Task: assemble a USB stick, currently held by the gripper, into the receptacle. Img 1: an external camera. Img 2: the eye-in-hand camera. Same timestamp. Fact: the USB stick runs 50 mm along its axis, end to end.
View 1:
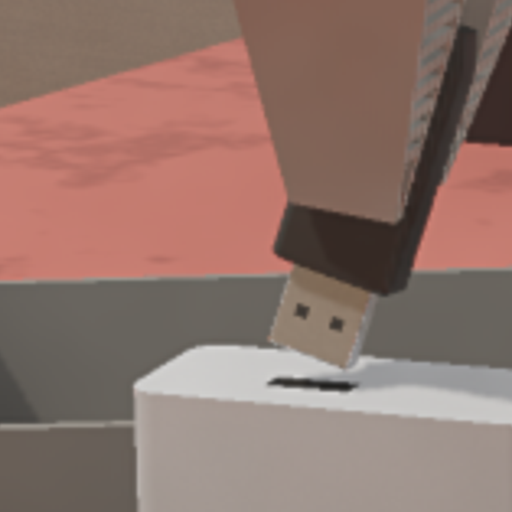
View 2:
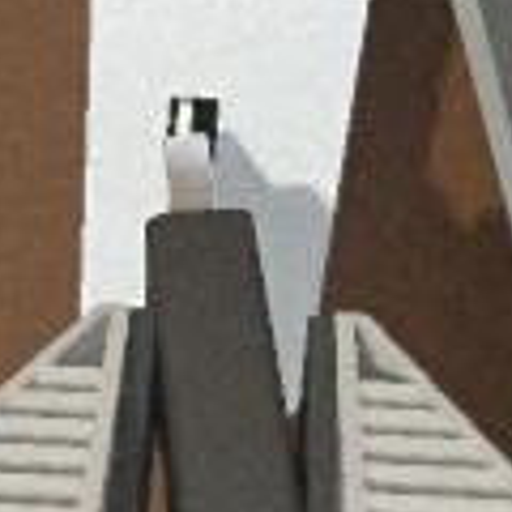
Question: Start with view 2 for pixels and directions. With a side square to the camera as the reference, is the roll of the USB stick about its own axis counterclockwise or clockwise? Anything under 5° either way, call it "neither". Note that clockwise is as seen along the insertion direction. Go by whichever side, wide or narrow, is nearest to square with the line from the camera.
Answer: clockwise
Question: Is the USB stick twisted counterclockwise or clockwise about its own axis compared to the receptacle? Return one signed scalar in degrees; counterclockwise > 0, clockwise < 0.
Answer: 3
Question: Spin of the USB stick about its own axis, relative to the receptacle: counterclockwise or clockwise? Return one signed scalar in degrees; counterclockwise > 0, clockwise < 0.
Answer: 3
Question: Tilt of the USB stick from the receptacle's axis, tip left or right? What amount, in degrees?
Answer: 9° left
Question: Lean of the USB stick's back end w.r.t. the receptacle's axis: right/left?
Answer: right
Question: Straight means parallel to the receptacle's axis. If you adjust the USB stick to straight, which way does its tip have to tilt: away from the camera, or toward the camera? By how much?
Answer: Away from the camera, 17 degrees
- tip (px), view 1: (311, 354)
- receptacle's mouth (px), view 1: (312, 384)
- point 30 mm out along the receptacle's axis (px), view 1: (308, 174)
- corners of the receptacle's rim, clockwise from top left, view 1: (263, 385), (277, 376), (361, 383), (348, 393)
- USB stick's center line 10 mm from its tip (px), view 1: (333, 287)
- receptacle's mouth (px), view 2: (190, 150)
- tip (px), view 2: (182, 174)
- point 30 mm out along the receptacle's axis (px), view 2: (180, 324)
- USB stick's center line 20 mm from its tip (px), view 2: (205, 332)
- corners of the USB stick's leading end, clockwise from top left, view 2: (161, 135), (206, 132), (202, 211), (160, 213)
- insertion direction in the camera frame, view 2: [0.05, -0.60, 0.80]
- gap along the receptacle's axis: 4.5 mm
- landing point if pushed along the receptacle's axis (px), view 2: (184, 152)
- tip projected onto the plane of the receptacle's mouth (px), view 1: (312, 385)
